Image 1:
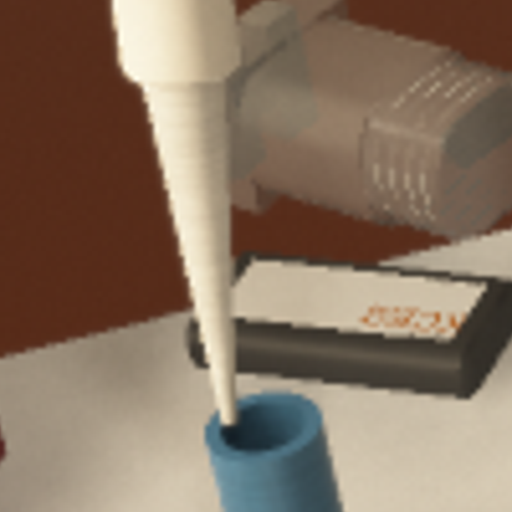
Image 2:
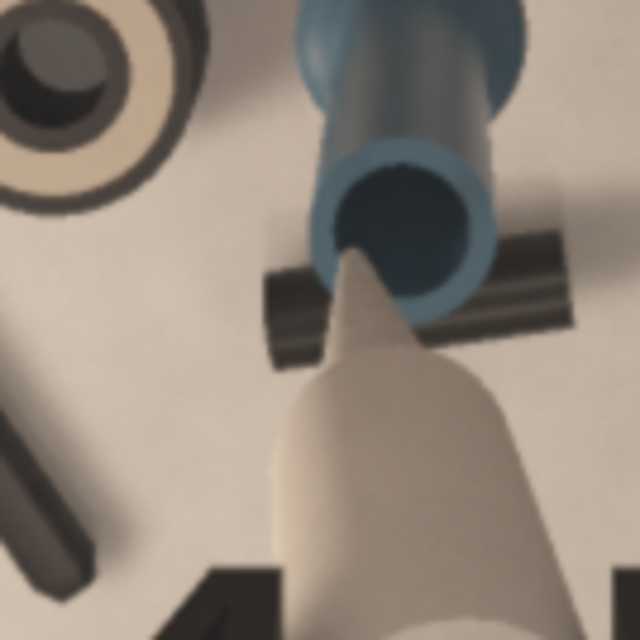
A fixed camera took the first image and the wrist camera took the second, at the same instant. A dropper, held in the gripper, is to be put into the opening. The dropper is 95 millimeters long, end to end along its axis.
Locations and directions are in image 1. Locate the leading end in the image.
(229, 420)

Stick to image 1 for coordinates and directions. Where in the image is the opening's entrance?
(263, 426)

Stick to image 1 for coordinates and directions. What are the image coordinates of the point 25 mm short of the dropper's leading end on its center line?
(207, 255)

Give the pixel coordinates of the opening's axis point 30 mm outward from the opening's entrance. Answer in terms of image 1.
(219, 245)

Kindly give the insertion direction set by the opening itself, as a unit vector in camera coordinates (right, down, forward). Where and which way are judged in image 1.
[0.05, 0.76, 0.65]

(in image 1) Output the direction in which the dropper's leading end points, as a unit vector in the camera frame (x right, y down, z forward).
[0.00, 0.85, 0.52]

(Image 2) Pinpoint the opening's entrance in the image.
(402, 231)

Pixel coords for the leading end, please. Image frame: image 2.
(352, 261)

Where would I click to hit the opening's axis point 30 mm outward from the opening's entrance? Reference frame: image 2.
(394, 385)

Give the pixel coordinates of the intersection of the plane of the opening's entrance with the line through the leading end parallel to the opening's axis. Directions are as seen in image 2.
(354, 247)

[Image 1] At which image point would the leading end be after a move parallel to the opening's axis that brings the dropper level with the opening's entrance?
(234, 438)

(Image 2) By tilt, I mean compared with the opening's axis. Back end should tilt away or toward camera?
away

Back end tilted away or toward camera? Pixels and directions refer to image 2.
toward

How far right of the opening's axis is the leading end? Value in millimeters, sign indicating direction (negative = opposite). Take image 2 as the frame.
-4

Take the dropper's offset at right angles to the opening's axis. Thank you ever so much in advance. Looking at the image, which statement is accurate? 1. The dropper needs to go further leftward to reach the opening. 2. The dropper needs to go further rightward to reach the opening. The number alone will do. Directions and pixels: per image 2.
2

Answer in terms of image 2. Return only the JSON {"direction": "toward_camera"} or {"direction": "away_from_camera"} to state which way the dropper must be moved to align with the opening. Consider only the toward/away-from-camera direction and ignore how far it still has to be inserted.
{"direction": "toward_camera"}

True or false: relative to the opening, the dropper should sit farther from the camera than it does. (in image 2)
False

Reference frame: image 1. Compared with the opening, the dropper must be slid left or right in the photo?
Right

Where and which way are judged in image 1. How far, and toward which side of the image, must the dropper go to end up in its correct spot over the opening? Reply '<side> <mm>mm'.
right 4mm

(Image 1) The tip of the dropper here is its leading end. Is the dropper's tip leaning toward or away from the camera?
It's leaning toward the camera.

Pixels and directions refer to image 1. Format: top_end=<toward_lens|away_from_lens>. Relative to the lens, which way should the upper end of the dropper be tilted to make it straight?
top_end=toward_lens
